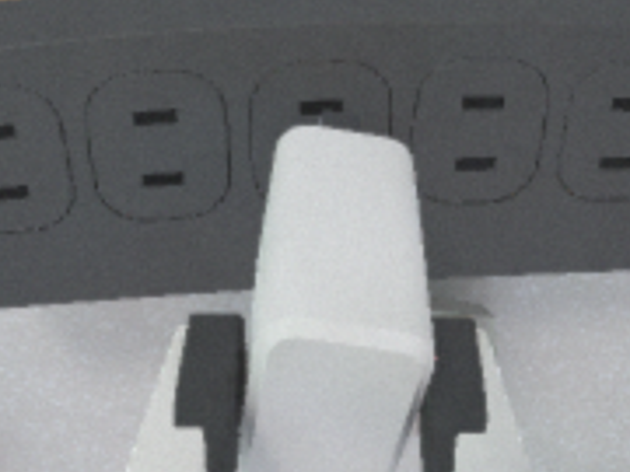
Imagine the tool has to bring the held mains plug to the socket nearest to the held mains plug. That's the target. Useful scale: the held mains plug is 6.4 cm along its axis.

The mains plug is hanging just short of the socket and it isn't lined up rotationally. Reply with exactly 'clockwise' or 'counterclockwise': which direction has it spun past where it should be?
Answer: clockwise
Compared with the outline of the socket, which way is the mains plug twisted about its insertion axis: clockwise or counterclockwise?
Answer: It's twisted clockwise.
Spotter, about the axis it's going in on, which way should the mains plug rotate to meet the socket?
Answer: Counterclockwise
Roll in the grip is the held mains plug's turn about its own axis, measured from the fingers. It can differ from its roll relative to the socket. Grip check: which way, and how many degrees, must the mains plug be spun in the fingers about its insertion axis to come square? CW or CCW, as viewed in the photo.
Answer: CCW 10°
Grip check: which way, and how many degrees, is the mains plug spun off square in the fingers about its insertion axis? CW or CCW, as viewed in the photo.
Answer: CW 10°
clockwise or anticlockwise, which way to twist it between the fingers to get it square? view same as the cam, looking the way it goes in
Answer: anticlockwise
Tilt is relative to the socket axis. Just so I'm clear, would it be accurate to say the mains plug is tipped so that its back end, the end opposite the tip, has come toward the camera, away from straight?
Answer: Yes
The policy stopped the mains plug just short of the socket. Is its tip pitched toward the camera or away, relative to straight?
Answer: Its tip is pitched away from the camera.
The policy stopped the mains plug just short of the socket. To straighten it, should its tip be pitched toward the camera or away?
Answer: Its tip should be pitched toward the camera.
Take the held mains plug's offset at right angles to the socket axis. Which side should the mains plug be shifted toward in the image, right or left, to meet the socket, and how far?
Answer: Left, 1.8 mm
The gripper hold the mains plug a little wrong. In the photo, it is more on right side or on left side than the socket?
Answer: Right side
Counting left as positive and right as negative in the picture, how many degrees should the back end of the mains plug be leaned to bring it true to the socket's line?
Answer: -6°
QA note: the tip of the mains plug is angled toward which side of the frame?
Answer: Right
